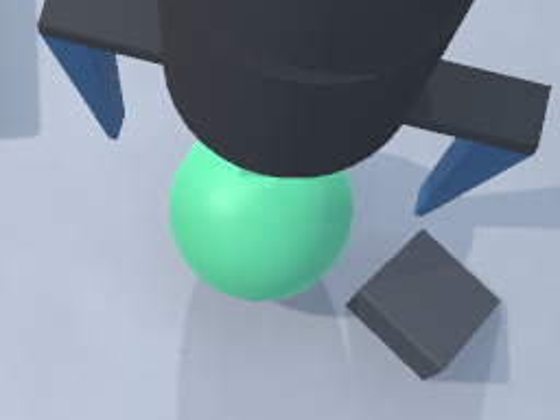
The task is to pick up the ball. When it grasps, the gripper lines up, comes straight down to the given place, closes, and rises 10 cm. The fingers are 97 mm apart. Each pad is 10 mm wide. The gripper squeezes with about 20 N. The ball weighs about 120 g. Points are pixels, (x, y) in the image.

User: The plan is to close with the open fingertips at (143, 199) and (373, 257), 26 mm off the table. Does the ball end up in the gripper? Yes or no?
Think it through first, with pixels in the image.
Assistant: Way in: clear.
The fingers overlap it by 47 mm from their tips.
Width at the pads: 72 mm
Once gripped, the pads press on it head-on.
Weight: about 120 g
Center of mass: (260, 209), 5 mm horizontally from the middle of where it's gripped
The pads can hold that.
Answer: Yes
